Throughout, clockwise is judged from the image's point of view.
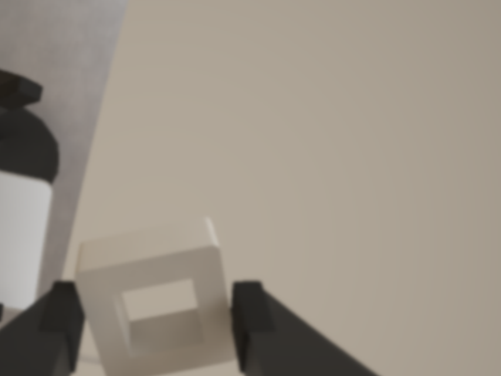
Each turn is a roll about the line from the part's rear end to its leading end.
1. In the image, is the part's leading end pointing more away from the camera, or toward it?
Away
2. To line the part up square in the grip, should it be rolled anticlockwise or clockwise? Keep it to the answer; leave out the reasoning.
Clockwise
